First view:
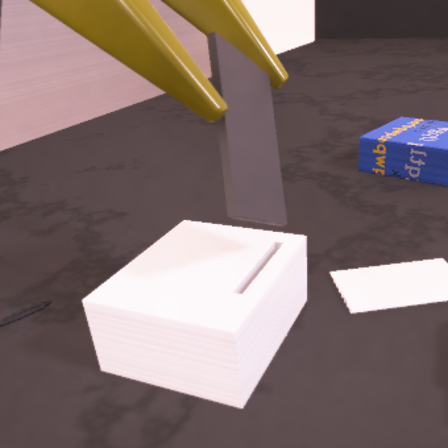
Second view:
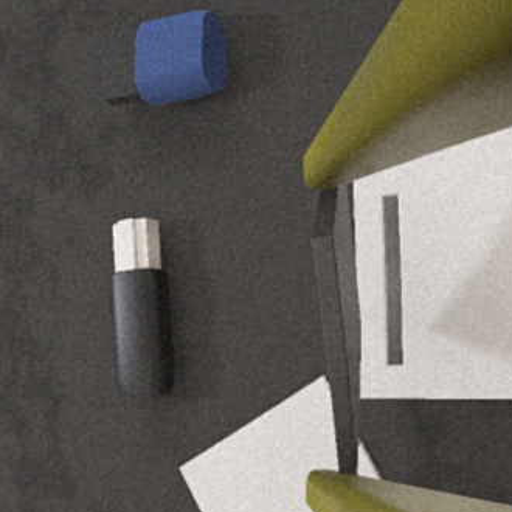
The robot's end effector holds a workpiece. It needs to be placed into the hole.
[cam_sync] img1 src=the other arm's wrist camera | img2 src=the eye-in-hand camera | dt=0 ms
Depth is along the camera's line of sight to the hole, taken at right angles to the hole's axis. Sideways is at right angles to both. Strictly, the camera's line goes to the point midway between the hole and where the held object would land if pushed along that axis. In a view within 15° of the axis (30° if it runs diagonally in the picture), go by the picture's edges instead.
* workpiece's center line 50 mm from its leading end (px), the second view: [338, 354]
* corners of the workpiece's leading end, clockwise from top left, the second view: [327, 152], [341, 150], [361, 325], [348, 326]
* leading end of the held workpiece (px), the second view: [345, 241]
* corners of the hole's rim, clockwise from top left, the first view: [274, 240], [283, 241], [241, 293], [231, 291]
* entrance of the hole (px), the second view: [392, 279]
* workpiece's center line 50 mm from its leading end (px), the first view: [242, 67]
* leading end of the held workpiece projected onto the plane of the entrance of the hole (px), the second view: [374, 254]
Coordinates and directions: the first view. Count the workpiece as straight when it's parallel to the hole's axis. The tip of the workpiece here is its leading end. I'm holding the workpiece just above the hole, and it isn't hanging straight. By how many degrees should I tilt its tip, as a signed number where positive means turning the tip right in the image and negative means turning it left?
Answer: -3.2°
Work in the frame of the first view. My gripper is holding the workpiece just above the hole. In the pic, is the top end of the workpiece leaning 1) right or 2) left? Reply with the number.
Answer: 2
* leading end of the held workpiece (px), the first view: [260, 221]
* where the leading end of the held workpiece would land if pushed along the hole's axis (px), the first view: [263, 274]
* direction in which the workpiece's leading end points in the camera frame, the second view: [0.21, -0.45, 0.87]
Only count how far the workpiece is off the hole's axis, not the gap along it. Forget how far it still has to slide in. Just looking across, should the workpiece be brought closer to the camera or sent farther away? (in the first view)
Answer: farther away
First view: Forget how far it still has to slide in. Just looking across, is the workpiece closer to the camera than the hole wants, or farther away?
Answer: closer
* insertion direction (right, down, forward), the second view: [0.52, 0.01, 0.85]
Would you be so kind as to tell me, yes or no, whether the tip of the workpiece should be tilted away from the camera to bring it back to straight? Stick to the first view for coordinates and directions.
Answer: Yes
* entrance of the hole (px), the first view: [259, 264]
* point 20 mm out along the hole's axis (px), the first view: [256, 211]
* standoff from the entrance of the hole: 19.1 mm
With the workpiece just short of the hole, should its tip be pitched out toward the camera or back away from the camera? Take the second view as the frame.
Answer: Out toward the camera
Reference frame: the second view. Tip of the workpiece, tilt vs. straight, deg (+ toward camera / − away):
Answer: -27.1°
